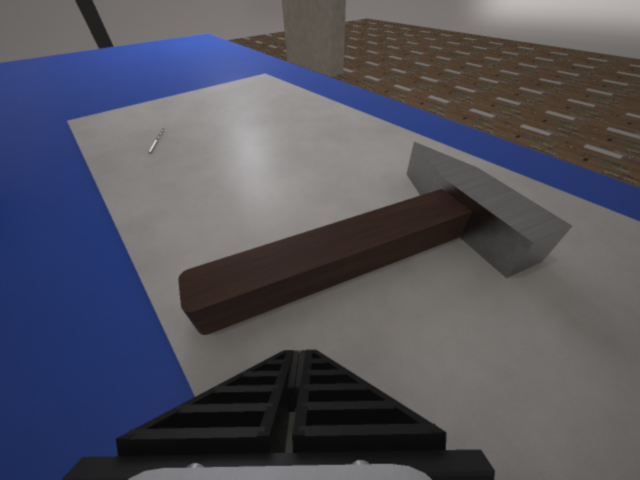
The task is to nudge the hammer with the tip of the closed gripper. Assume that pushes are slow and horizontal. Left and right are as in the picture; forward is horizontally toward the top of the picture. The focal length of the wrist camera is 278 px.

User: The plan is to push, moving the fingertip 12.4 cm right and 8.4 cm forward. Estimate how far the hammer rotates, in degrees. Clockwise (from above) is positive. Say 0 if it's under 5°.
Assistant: -37

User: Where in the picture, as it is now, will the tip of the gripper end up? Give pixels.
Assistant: (505, 222)

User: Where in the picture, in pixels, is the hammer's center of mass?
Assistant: (463, 209)

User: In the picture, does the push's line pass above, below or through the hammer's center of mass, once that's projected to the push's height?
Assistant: Below it

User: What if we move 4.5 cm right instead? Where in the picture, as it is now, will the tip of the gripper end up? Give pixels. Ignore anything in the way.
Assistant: (407, 359)
